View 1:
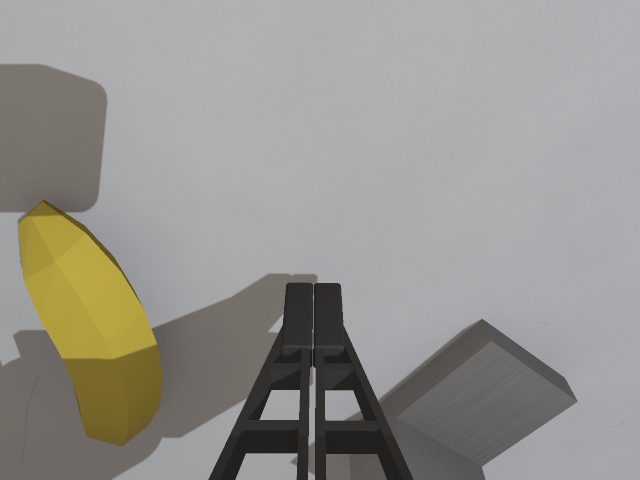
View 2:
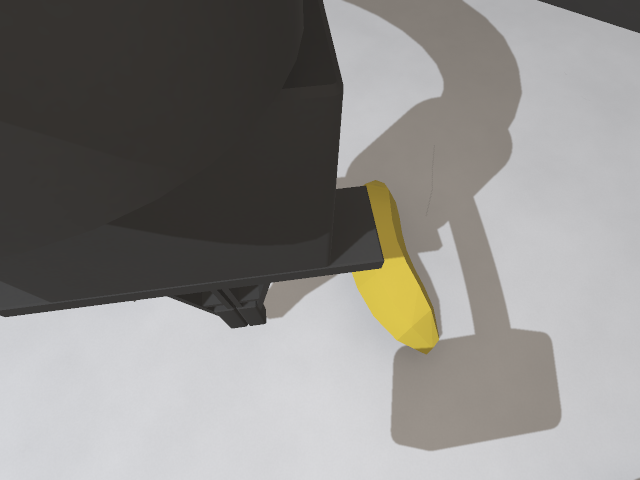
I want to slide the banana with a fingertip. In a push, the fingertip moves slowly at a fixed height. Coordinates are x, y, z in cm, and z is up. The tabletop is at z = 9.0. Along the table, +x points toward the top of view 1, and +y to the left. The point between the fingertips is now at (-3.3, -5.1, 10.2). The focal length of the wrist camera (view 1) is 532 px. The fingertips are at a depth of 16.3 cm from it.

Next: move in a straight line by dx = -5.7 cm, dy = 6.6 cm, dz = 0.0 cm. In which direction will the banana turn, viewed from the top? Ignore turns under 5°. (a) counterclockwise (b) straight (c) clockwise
c

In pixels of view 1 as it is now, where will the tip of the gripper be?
(132, 421)

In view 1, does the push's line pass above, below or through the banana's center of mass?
Below it
